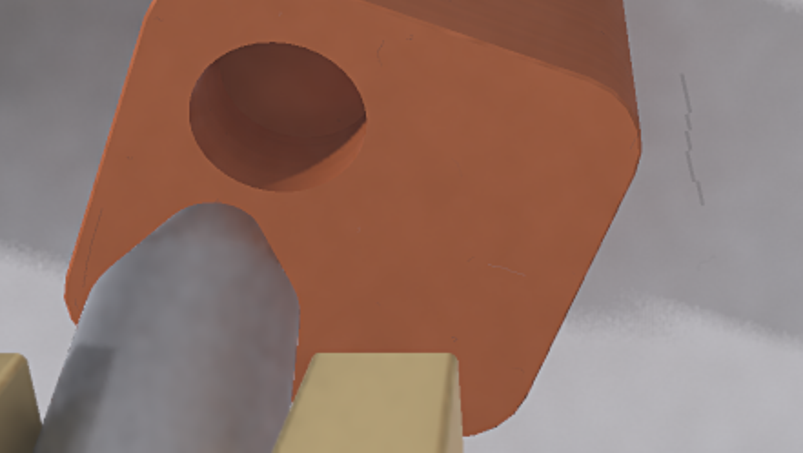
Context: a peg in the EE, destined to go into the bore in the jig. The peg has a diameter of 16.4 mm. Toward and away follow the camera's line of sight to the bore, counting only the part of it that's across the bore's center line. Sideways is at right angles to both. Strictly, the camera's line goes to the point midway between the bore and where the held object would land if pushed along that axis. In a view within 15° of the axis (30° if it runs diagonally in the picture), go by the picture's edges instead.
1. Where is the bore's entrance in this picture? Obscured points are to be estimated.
(278, 119)

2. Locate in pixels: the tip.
(211, 242)

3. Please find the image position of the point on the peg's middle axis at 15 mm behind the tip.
(183, 367)

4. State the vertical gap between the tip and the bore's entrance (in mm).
22

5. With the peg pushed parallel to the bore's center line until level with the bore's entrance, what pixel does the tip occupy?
(269, 119)

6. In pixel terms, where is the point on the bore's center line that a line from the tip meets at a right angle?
(223, 242)

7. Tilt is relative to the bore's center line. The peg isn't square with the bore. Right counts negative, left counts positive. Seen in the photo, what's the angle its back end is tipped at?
-8°

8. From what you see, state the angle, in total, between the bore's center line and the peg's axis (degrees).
8
